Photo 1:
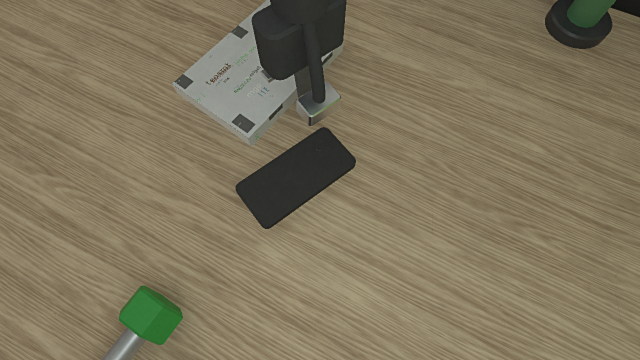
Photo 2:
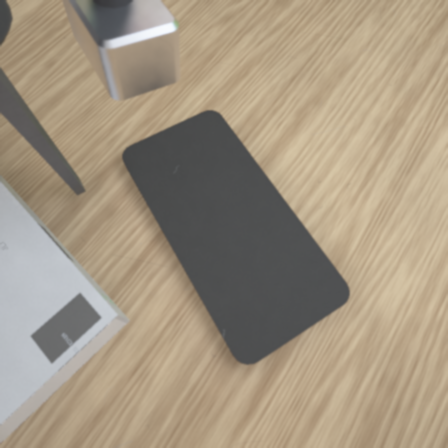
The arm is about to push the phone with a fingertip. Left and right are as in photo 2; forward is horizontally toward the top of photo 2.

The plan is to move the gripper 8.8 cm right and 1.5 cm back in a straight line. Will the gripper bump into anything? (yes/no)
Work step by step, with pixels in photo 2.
Path of the gripper's tip: [79, 188] to [225, 210]
Height above the table: 0.4 cm to 0.4 cm
After 3.7 cm, a finger hits the phone at [141, 191].
Answer: yes
